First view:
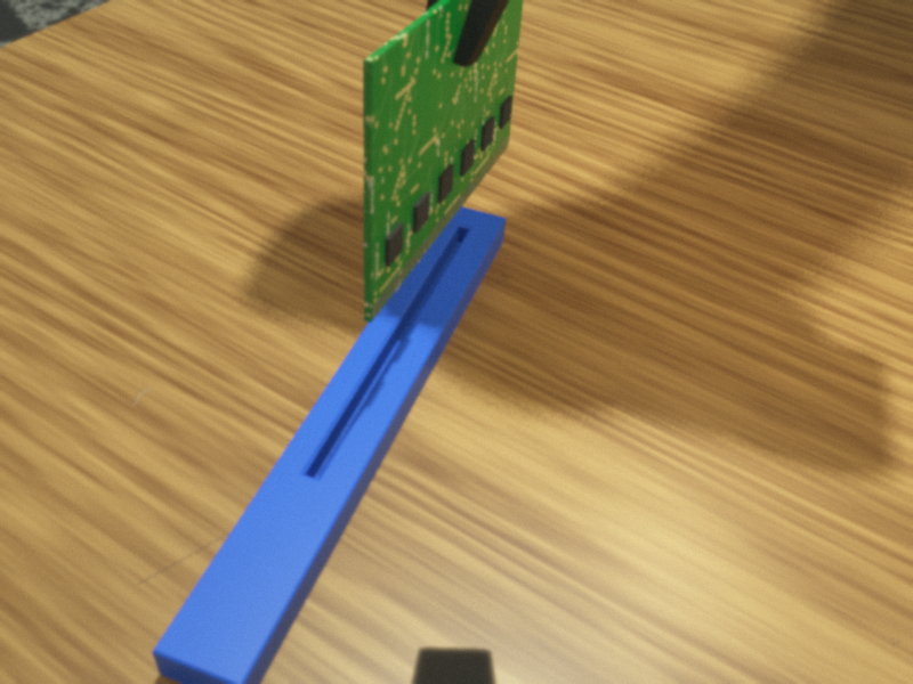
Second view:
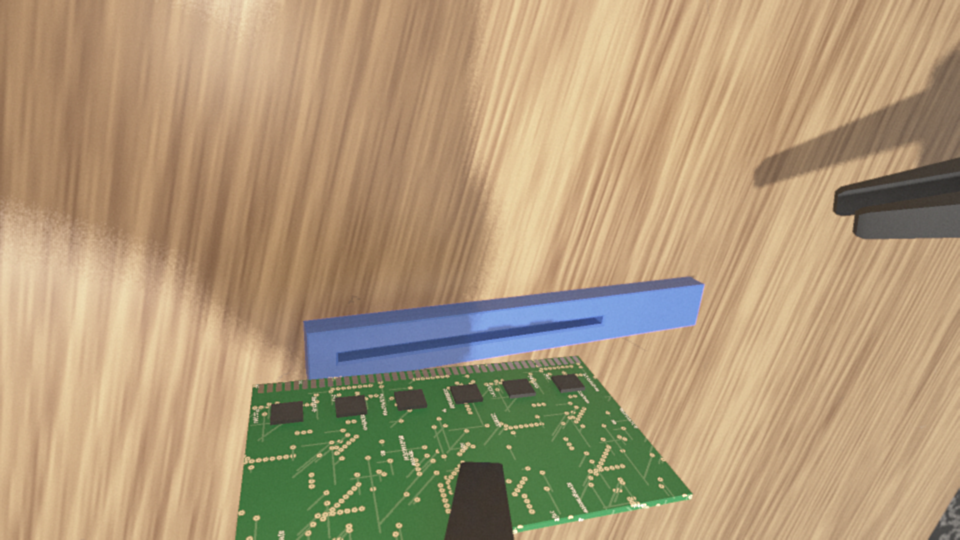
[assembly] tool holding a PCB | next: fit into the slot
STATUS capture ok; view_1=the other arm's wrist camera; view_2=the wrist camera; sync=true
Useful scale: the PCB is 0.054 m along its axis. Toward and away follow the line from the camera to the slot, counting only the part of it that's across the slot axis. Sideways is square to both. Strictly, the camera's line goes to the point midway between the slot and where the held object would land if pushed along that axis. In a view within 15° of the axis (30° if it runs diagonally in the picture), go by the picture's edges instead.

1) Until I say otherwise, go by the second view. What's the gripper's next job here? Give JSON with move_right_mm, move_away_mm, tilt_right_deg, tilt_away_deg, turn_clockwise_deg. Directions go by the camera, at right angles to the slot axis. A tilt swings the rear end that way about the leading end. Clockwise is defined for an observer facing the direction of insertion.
{"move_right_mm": 18.1, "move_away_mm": 14.8, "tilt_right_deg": 6, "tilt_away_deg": 1, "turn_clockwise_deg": -1}
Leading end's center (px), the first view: [447, 221]
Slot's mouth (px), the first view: [398, 332]
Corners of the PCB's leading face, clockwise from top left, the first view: [500, 148], [506, 149], [375, 318], [368, 315]
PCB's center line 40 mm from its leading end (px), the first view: [457, 53]
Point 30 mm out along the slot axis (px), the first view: [400, 227]
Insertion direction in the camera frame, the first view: [-0.06, 0.72, 0.69]
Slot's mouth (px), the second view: [484, 337]
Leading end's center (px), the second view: [430, 370]
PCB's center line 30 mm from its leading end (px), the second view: [459, 447]
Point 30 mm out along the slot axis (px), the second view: [529, 390]
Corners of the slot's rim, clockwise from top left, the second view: [341, 353], [602, 317], [601, 324], [341, 363]
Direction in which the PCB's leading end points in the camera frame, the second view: [-0.30, -0.40, 0.87]
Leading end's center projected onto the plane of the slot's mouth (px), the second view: [412, 341]
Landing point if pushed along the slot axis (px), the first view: [443, 275]
